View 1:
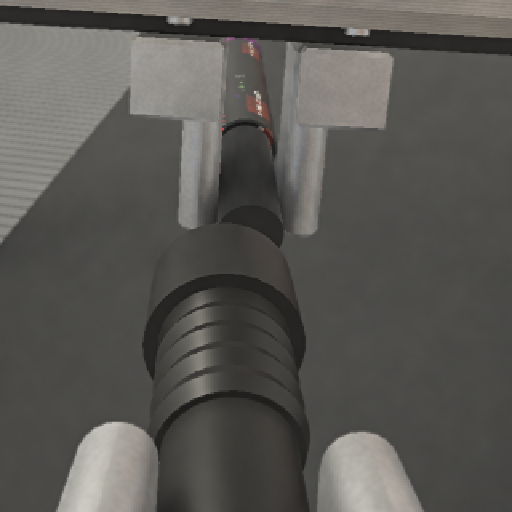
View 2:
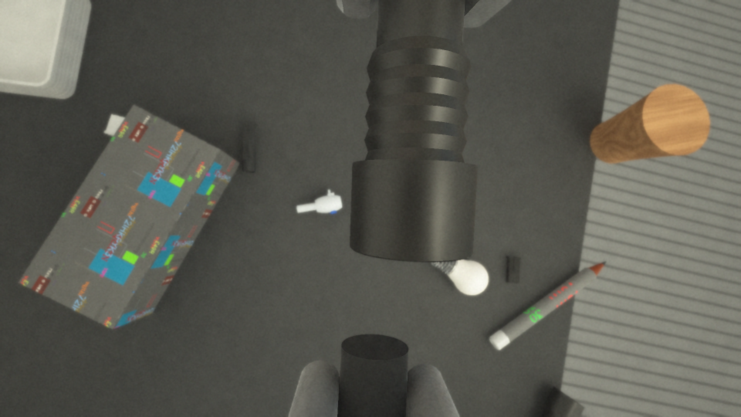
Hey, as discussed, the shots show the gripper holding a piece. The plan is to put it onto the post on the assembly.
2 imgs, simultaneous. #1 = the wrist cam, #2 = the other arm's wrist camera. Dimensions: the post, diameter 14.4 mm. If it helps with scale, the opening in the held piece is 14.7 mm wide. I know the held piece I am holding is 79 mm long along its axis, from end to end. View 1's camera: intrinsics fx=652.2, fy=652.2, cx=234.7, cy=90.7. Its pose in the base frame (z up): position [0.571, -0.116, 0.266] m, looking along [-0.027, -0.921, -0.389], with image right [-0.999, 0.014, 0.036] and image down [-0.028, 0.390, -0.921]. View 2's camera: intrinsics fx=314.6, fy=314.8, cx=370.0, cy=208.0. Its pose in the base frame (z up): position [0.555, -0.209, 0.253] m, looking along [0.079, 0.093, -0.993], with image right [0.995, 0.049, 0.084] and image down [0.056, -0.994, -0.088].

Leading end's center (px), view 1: (221,286)
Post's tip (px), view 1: (250,234)
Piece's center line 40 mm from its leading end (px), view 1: (229,463)
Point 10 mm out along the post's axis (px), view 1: (252,262)
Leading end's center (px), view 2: (409,248)
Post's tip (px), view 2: (374,345)
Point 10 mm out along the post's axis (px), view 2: (377,298)
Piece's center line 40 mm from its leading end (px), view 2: (418,54)
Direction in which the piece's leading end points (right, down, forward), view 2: [-0.04, 1.00, 0.06]
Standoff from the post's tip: 2.1 cm
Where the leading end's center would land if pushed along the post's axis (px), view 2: (405,351)
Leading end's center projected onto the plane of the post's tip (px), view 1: (222,222)

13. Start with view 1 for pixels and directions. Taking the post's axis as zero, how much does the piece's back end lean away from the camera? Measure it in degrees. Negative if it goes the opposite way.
-6

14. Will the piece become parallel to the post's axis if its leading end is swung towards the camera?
Yes

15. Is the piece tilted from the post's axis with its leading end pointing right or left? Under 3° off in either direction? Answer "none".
none

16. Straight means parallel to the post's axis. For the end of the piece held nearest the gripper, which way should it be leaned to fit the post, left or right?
left

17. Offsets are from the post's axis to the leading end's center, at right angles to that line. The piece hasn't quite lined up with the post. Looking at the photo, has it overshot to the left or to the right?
It has overshot to the left.

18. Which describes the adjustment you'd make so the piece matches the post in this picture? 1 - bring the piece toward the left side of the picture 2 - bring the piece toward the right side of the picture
2

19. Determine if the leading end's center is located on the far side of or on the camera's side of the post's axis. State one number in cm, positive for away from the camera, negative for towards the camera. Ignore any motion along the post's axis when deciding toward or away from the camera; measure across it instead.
-0.3

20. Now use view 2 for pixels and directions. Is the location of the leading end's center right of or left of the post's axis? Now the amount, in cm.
Right, 0.6 cm

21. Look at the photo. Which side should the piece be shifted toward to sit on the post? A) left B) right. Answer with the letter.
A
